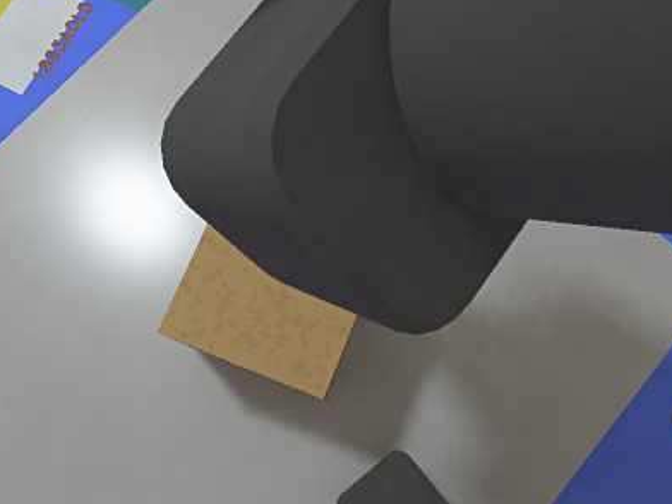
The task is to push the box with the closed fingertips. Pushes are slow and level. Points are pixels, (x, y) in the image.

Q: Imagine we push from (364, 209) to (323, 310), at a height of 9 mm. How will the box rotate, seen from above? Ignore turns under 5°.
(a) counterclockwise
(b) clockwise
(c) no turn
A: b
